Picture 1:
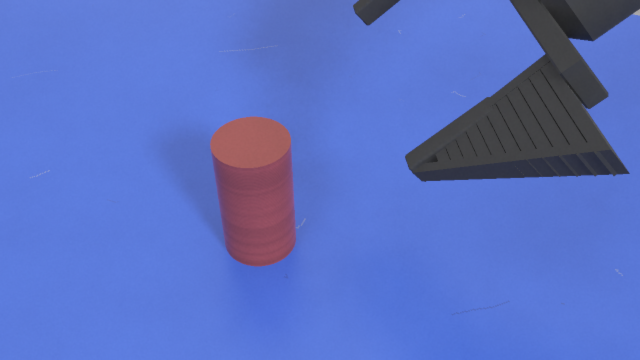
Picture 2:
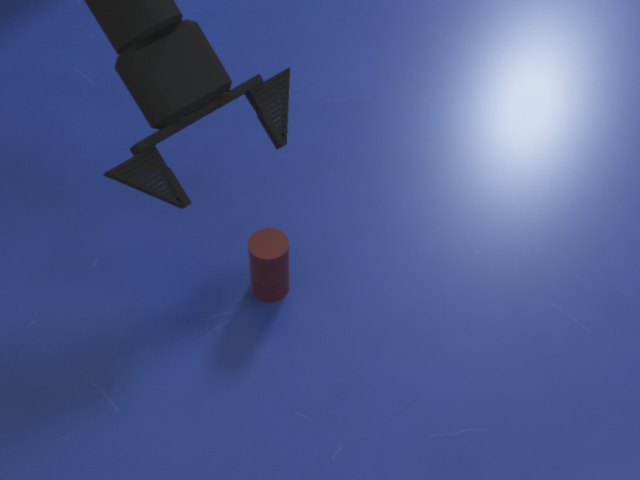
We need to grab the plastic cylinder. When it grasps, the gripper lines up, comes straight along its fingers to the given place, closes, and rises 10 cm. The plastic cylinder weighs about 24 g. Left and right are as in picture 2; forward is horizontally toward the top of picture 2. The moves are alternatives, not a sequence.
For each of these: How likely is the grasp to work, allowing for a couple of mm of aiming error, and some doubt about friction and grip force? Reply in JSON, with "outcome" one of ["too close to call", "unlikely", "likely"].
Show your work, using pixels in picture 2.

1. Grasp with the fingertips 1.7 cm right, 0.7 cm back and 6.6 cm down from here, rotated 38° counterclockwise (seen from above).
Open fingertips: (254, 289) and (275, 208)
Their height above the table: 0.7 cm
Way in: a finger hits the plastic cylinder at (253, 285).
Answer: {"outcome": "unlikely"}

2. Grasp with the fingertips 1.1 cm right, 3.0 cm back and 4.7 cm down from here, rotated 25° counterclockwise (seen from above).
Open fingertips: (229, 297) and (277, 218)
Their height above the table: 2.5 cm
Way in: clear.
The fingers overlap it by 0.3 cm from their tips.
They meet a corner or a slope.
That's too steep for friction to hold.
Answer: {"outcome": "unlikely"}
